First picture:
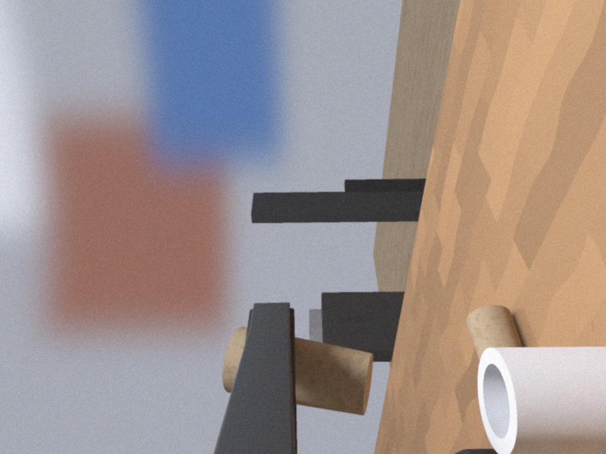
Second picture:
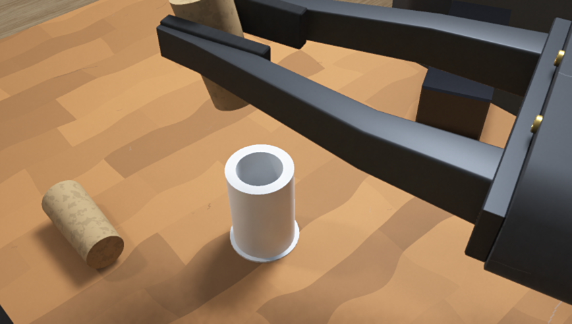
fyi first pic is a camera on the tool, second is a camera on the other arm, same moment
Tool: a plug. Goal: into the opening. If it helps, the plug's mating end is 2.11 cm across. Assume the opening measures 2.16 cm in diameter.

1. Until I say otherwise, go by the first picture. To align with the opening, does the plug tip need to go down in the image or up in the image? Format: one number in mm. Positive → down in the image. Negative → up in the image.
5
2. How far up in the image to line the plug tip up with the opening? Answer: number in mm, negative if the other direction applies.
-5
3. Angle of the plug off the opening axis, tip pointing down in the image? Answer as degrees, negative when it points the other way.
11
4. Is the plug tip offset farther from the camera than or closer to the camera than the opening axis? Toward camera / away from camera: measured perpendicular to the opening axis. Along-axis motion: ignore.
Farther
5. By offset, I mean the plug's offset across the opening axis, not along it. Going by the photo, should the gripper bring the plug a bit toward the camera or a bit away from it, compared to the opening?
A bit toward the camera, 6 mm.
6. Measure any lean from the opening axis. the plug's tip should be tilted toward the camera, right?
no
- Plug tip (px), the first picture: (368, 384)
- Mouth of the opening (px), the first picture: (495, 400)
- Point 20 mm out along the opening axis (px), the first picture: (429, 400)
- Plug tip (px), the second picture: (236, 97)
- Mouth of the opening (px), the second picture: (259, 168)
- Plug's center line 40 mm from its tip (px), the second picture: (203, 5)
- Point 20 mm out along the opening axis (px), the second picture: (256, 135)
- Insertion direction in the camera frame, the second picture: [0.03, 0.71, 0.71]
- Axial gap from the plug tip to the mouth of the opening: 38 mm
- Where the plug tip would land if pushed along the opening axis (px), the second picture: (243, 163)
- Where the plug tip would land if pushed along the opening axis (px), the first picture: (486, 383)
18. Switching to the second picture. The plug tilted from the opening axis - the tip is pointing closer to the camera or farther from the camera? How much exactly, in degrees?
Closer, 10°
